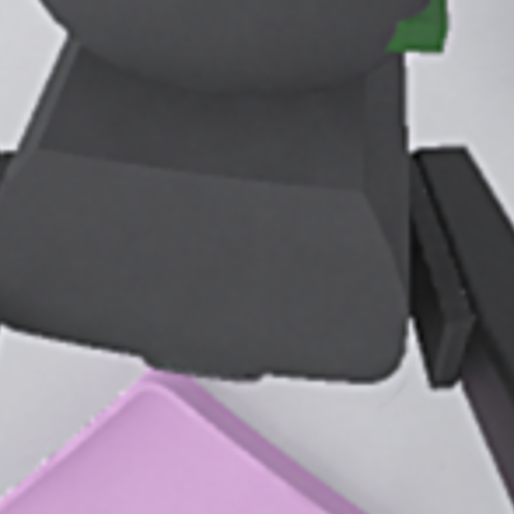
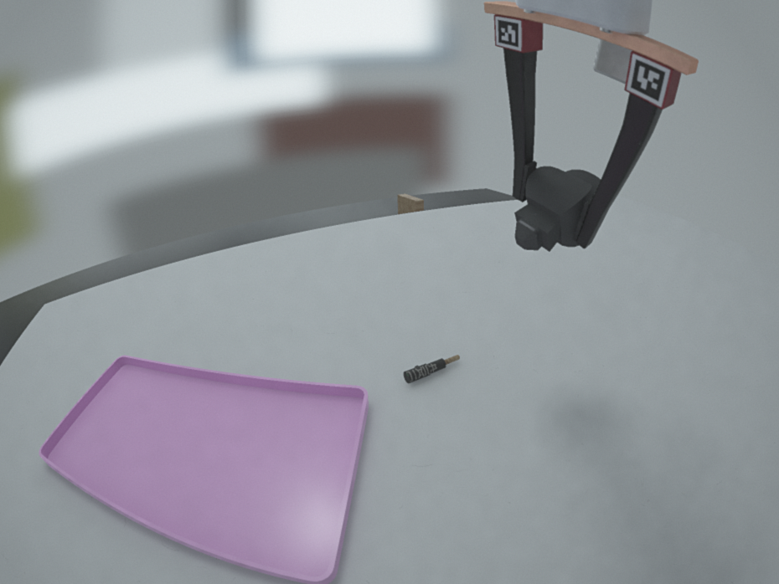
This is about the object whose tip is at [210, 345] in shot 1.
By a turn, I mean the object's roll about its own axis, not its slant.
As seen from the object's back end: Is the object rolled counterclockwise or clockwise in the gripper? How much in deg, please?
9 deg clockwise
